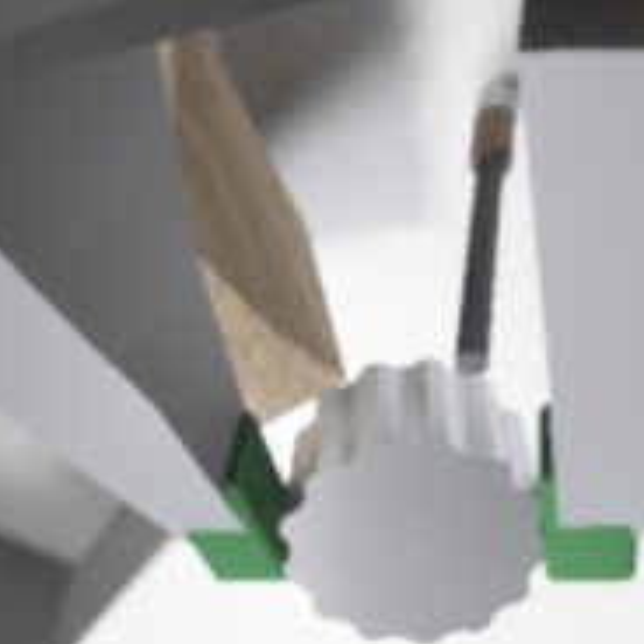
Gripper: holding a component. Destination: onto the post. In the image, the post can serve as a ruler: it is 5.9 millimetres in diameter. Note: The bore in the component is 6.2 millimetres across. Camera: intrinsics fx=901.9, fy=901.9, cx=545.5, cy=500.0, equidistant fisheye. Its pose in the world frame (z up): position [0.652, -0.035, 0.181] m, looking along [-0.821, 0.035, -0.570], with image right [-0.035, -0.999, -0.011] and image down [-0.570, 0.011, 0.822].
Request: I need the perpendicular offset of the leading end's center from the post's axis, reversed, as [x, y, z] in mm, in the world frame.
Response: [-12.7, -4.6, 0.0]
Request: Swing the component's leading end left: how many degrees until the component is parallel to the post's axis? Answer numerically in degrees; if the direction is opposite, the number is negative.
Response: -6
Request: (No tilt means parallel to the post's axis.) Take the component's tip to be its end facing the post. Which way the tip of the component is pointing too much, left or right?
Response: It points too much to the left.
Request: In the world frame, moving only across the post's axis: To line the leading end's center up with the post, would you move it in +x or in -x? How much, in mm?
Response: -x, 12.7 mm
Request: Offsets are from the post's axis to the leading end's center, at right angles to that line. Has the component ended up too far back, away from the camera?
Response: No
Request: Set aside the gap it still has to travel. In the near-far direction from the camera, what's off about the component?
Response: It's too near the camera.
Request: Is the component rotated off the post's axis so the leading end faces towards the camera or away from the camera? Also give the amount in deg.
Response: Away, 19°
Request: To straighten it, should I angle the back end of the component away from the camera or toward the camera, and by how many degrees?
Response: Away from the camera, 19 degrees
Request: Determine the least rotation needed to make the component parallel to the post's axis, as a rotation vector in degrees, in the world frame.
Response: [-10, -17, 0]
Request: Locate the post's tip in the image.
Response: (471, 364)
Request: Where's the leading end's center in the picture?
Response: (411, 462)
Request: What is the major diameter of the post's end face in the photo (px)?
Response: 37 px
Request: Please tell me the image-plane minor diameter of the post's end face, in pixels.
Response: 25 px
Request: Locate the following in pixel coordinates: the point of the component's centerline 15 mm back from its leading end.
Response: (414, 537)
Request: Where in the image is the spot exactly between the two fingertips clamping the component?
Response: (418, 547)
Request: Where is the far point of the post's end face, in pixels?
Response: (469, 377)
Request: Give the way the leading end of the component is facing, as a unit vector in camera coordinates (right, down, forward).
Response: [-0.15, -0.61, 0.78]
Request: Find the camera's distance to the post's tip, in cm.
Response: 14.3 cm
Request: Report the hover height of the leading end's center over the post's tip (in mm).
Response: 28.9 mm
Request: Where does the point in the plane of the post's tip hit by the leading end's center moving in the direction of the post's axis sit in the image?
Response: (431, 307)
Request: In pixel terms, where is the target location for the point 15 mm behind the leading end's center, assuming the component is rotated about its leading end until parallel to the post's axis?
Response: (399, 563)
